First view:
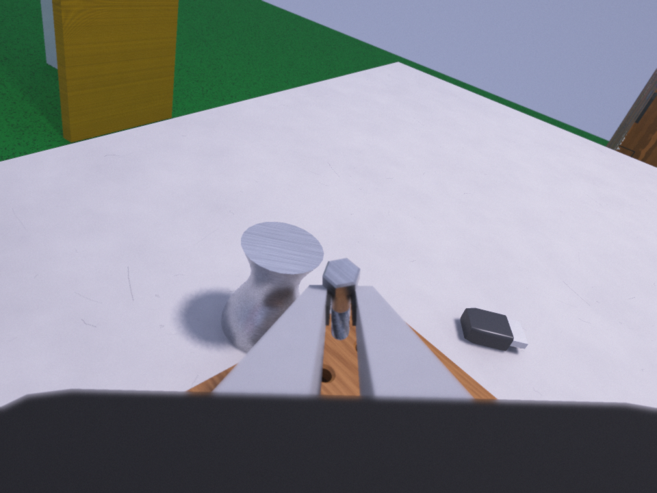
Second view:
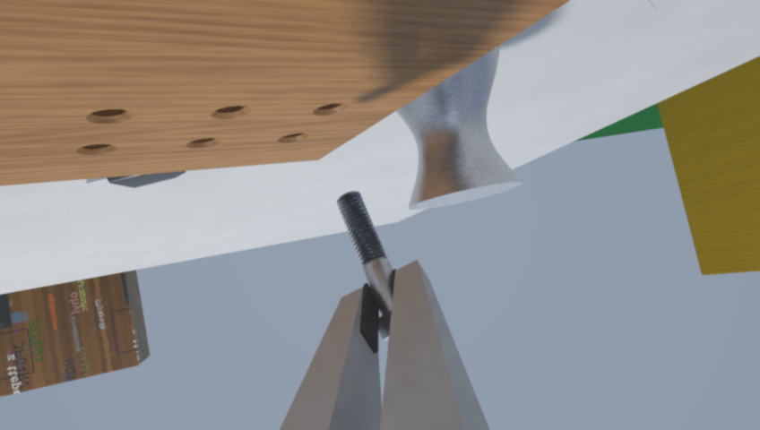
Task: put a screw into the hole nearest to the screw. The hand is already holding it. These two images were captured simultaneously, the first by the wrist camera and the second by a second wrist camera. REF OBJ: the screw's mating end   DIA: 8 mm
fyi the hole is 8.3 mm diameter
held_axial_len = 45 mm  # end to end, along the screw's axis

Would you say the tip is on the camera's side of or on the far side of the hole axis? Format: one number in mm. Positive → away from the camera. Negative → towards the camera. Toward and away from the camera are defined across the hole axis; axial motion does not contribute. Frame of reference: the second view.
1
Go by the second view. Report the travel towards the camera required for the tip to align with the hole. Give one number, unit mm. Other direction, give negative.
1
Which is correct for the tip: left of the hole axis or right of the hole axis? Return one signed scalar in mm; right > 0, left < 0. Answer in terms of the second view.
0
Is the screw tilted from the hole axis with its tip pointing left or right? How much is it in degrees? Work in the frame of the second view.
left, 9.8°
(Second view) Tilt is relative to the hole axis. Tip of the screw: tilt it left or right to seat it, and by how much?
Right by 9.8°
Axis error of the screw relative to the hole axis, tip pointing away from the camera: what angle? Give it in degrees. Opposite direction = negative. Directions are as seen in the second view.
18.5
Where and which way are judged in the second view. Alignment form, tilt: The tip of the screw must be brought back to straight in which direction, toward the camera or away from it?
The tip must be brought back 18.5° toward the camera.
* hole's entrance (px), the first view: (324, 373)
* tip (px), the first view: (340, 332)
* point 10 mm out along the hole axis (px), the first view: (329, 359)
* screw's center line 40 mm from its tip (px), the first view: (341, 279)
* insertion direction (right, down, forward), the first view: [-0.25, 0.78, 0.57]
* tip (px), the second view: (348, 197)
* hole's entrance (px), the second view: (330, 109)
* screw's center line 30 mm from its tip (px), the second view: (384, 286)
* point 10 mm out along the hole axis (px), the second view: (336, 141)
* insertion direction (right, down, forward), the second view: [-0.20, -0.97, 0.10]
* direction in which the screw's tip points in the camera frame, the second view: [-0.36, -0.84, 0.39]
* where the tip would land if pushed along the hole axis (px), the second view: (330, 110)
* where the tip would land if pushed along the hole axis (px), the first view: (324, 372)
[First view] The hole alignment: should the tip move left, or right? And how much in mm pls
0 mm
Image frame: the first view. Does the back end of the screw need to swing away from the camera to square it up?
Yes
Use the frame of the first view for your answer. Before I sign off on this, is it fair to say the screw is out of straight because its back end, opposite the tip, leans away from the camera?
No
